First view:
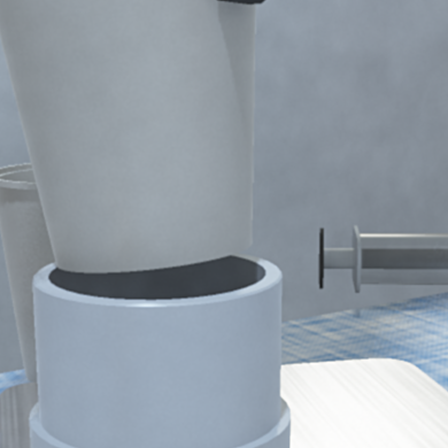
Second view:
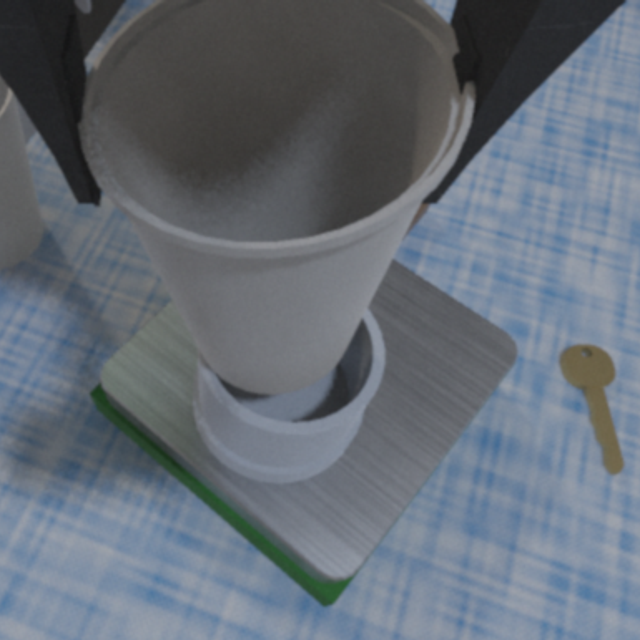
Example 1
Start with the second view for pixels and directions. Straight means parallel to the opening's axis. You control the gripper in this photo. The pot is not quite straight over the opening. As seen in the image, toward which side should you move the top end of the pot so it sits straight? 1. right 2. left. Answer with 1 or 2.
1
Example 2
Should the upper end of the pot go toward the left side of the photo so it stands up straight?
No
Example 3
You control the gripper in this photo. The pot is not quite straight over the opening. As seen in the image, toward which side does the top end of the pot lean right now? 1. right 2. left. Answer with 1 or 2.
2
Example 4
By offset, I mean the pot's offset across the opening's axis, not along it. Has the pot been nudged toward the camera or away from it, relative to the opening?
Away from it
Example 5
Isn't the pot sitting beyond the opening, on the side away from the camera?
Yes
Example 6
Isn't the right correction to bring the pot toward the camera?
Yes
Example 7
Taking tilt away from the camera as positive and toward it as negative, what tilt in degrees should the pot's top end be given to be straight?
+2°
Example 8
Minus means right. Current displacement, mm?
6.0 mm
